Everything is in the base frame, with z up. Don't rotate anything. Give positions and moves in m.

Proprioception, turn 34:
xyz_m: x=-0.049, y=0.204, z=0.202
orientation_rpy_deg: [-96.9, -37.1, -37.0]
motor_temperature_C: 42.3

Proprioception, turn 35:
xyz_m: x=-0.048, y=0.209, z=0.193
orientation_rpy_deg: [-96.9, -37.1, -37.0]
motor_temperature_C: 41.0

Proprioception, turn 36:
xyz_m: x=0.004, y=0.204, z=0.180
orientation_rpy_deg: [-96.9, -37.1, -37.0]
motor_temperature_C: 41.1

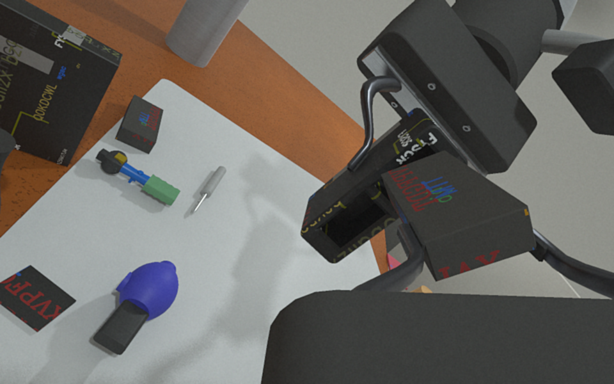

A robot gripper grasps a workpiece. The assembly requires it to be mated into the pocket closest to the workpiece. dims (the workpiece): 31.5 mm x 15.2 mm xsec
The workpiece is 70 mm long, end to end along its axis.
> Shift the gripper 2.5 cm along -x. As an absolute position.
x=-0.021, y=0.204, z=0.180
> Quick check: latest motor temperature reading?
41.1 C
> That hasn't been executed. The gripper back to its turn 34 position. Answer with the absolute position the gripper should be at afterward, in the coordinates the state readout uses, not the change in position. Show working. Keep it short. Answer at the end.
Now at x=0.004, y=0.204, z=0.180
Move by x=-0.053, y=0.000, z=0.022
x: 0.004 - 0.053 = -0.049
y: 0.204 + 0.000 = 0.204
z: 0.180 + 0.022 = 0.202
Answer: x=-0.049, y=0.204, z=0.202
